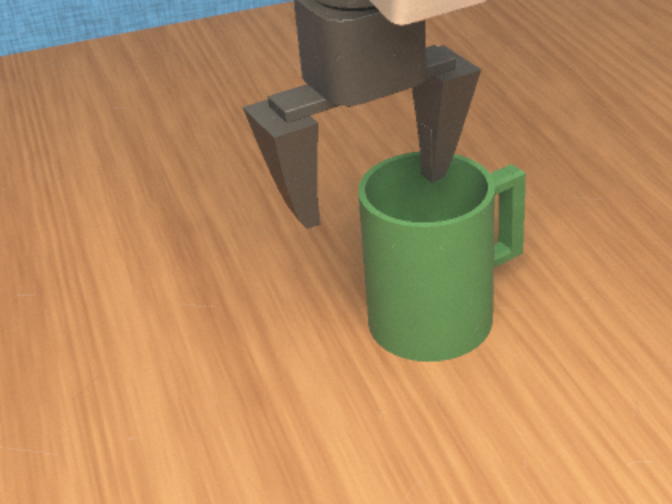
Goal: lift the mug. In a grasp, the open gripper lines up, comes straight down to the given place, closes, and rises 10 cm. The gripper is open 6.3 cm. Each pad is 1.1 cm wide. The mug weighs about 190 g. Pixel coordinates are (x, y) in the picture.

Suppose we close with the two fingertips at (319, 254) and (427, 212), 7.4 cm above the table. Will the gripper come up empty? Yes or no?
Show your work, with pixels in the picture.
Way in: clear.
The fingers overlap it by 1.5 cm from their tips.
Width at the pads: 0.4 cm
Once gripped, the pads press on it about 5° from head-on.
Weight: about 190 g
Center of mass: (438, 259), 4.0 cm horizontally from the middle of where it's gripped
The pads can hold that.
Answer: No
